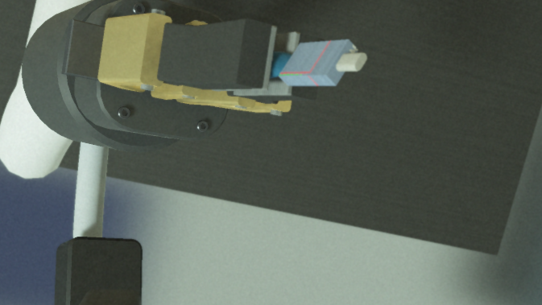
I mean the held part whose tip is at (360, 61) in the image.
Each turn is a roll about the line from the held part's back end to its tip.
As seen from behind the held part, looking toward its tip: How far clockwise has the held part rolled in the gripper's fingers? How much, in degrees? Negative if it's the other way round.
-28.2

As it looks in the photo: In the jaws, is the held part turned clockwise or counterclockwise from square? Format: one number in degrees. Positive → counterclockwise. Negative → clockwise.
-28.2

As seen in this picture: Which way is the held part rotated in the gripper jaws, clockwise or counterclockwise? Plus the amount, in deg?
28.2° clockwise
